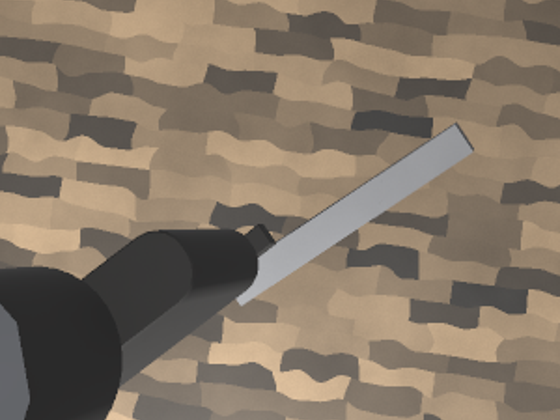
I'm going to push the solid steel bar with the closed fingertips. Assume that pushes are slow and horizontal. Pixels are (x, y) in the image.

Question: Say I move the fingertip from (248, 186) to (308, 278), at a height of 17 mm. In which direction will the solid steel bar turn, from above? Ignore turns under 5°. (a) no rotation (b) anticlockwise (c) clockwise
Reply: b
